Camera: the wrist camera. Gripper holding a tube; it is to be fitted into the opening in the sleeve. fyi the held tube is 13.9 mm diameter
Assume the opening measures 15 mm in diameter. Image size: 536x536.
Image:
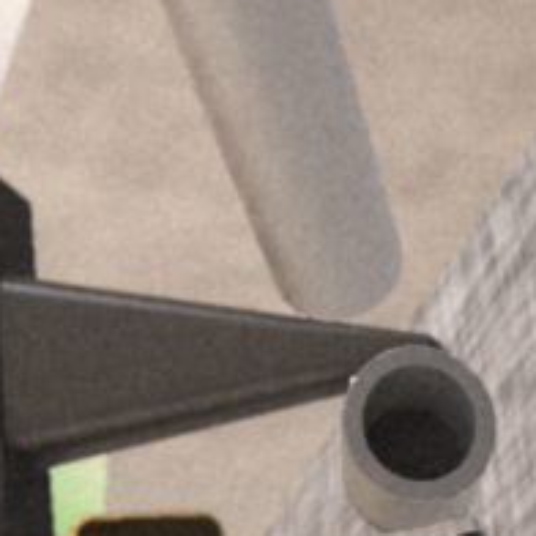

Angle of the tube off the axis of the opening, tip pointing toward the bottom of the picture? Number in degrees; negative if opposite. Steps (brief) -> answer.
Tip at [336, 259]
30 mm back along its center line: [279, 96]
If it were straight, that would be at [335, 155]
The difference has a component of 64.3 px toward the top of the picture
At about 10.5 px/mm, that's 64.3 / 10.5 = 6.1 mm
Its tail end leans asin(6.1 / 30) = 12° that way, so its tip points toward the bottom of the picture
Final answer: 12
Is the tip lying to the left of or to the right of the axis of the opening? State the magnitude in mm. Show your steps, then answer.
Tip at [336, 259], opening at [418, 422]
Gap along the axis ≈ 54.6 mm
Pushed straight in, it lands at [337, 385]
Its miss has a component of 79.6 px left
Scale that way ≈ 7.6 px/mm
Offset = 79.6 / 7.6 = 10.5 mm
Final answer: 10.5 mm left
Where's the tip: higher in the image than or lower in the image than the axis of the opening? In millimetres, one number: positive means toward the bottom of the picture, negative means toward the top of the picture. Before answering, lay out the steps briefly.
Tip at [336, 259], opening at [418, 422]
Gap along the axis ≈ 54.6 mm
Pushed straight in, it lands at [337, 385]
Its miss has a component of 38.0 px toward the top of the picture
Scale that way ≈ 7.76 px/mm
Offset = 38.0 / 7.76 = 4.9 mm
Final answer: -4.9
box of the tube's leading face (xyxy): [271, 201, 402, 320]
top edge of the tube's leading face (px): [336, 201]
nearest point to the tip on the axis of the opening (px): [441, 304]
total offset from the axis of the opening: 11.6 mm
